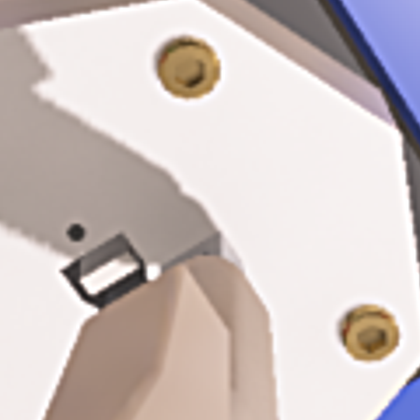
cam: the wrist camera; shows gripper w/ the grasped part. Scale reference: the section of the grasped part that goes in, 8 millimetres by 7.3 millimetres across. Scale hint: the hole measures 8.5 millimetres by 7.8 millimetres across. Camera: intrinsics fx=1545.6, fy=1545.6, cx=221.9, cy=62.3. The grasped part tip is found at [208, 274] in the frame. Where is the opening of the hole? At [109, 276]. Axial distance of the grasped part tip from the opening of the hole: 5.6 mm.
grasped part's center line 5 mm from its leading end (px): [208, 290]
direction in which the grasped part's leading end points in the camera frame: [0.00, -0.22, 0.98]
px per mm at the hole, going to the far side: 7.9
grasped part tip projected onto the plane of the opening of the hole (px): [205, 251]
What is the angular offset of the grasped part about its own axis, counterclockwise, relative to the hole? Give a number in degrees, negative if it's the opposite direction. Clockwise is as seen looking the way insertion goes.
0
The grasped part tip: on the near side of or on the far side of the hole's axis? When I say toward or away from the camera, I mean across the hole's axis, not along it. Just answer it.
near side
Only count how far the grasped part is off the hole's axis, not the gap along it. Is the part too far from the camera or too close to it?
Too close to the camera, by 2 mm.
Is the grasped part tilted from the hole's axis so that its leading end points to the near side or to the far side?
far side
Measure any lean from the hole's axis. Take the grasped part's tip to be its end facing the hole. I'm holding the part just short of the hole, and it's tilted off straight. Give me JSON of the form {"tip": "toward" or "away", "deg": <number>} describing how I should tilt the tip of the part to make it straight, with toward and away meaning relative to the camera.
{"tip": "toward", "deg": 7}
